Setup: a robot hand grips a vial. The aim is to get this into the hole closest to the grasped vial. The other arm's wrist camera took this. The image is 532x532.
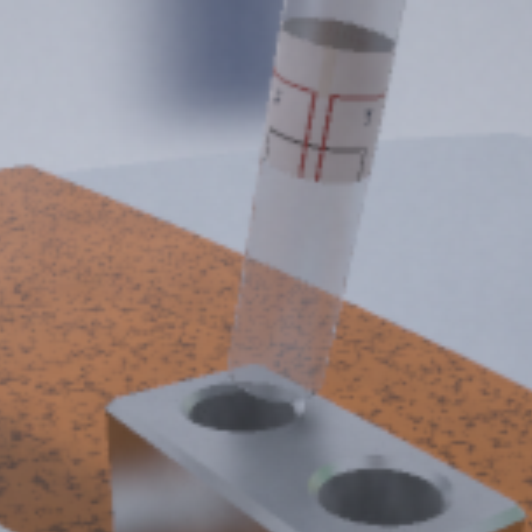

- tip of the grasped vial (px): (274, 375)
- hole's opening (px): (242, 405)
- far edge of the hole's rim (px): (243, 385)
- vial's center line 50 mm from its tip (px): (313, 175)
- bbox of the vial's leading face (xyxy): [231, 351, 317, 402]
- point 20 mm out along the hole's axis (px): (241, 321)
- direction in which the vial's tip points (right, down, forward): [-0.09, 0.75, 0.65]
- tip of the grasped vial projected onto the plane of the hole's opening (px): (274, 396)
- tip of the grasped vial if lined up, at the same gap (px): (242, 384)
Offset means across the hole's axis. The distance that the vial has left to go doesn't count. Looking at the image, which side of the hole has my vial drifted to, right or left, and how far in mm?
Right, 7.3 mm
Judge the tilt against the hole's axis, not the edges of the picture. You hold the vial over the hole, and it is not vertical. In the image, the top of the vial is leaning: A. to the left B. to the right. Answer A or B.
B
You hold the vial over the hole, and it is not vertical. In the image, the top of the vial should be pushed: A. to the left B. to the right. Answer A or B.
A
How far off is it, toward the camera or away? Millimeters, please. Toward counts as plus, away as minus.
-5.0 mm
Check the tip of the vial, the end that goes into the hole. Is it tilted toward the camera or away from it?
Away from it
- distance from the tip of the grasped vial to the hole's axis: 8.9 mm
